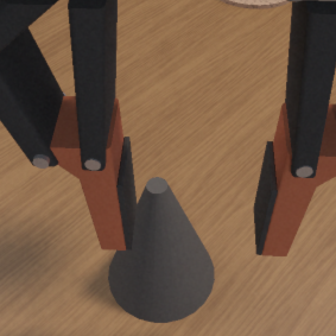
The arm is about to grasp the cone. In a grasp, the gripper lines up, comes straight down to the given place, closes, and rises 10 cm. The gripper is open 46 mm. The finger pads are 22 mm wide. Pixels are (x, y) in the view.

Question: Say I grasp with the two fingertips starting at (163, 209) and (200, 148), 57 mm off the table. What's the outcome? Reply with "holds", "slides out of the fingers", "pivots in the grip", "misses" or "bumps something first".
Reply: bumps something first
